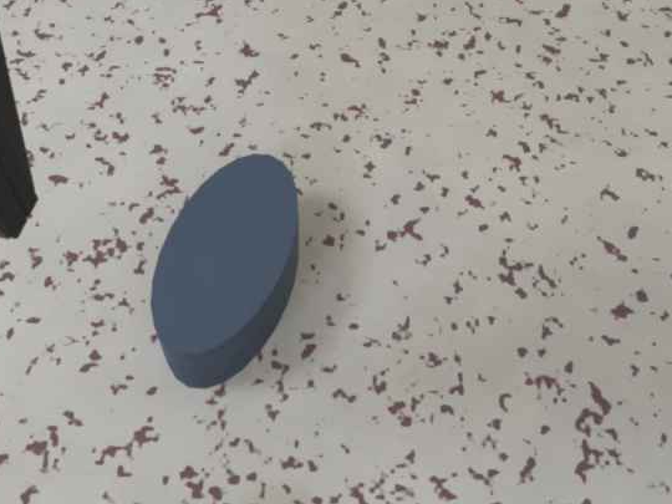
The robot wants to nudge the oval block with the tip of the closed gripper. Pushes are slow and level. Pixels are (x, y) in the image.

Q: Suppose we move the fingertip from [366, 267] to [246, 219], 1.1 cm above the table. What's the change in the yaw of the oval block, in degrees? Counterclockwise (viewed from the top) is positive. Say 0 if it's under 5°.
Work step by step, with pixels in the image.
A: In the image, it goes mostly left.
The center of mass is at [230, 267]. Projected to the push's height, it's at [231, 275].
The push's line passes above the center of mass.
Pushing left, above the center of mass, turns it counterclockwise.
Answer: 33
